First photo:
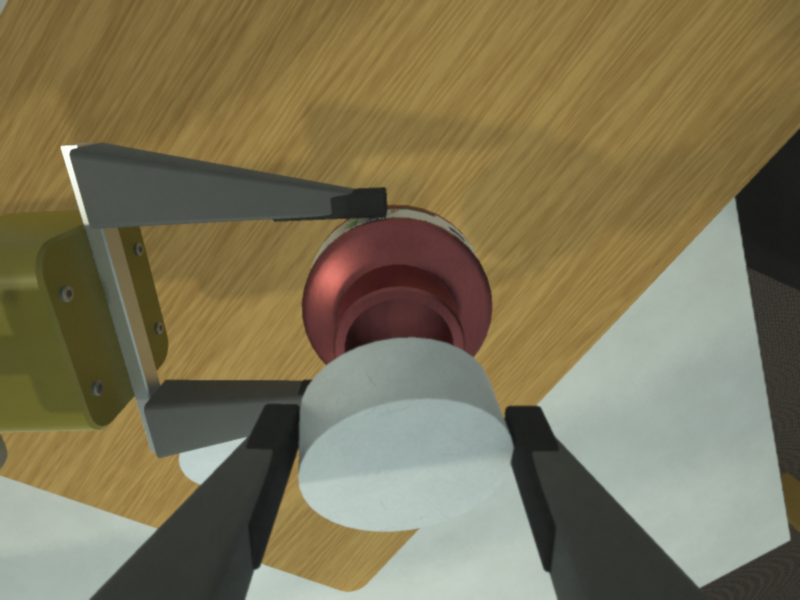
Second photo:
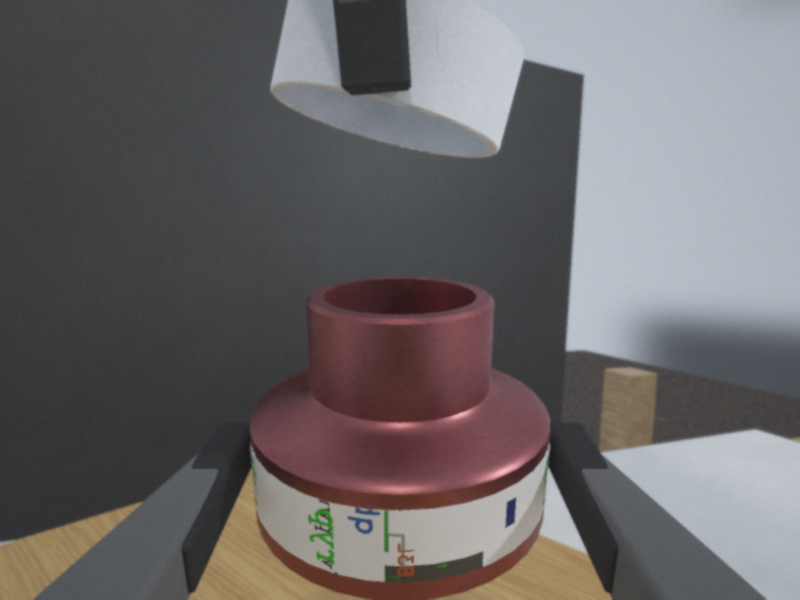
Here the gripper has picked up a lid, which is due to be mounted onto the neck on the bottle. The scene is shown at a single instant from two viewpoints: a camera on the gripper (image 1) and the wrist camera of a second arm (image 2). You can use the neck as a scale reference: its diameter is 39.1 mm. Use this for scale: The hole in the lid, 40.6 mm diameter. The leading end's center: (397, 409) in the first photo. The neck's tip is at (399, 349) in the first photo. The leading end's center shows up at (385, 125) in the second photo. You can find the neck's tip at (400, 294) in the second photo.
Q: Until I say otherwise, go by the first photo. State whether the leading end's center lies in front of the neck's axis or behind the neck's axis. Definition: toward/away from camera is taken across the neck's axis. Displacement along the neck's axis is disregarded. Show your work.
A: The first photo: leading end at (397, 409), neck at (399, 349)
The second photo: leading end at (385, 125), neck at (400, 294)
Let g be the gap along the axis, d the offset away from the first photo's camera, and s the offset to the right in the first photo
s ≈ -1.1 mm
In the first photo it looks 13.7 mm out along the axis: 0.48 g + 0.88 d + 0.01 s = 13.7
In the second photo it looks 32.4 mm out along the axis: 0.97 g + 0.23 s = 32.4
Solving: g = 33.7 mm, d = -2.8 mm
Final answer: In front
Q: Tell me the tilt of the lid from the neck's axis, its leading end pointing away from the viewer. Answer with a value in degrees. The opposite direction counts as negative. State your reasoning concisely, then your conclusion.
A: If it were straight, the lid would be seen about 35° from end-on
It's seen about 49° from end-on
Its back end leans 49 - 35 = 14° away from the viewer, so its leading end points toward the viewer
Final answer: -14
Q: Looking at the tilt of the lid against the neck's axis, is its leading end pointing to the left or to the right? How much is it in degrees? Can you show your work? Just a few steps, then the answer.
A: Leading end at (397, 409)
10 mm back along its center line: (403, 444)
If it were straight, that would be at (398, 437)
The difference has a component of 4.7 px to the right
At about 4.67 px/mm, that's 4.7 / 4.67 = 1.0 mm
Its back end leans asin(1.0 / 10) = 6° that way, so its leading end points to the left
Final answer: Left, 6 degrees
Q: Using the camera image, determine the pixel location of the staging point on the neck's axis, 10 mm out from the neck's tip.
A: (400, 367)
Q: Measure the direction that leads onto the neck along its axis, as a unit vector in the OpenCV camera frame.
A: [-0.03, -0.39, 0.92]
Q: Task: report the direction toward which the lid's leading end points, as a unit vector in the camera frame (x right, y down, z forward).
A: [-0.13, -0.60, 0.79]
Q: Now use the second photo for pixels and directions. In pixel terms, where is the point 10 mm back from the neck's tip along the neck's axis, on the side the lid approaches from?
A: (400, 246)
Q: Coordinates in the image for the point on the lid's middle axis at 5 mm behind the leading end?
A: (391, 99)
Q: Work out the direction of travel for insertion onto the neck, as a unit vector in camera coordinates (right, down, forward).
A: [0.00, 0.97, 0.24]
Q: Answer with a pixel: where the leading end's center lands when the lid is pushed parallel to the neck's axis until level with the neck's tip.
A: (386, 295)
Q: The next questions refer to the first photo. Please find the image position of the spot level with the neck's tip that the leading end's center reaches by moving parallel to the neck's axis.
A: (395, 341)
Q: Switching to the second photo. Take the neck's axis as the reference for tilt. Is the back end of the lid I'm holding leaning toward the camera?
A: No.
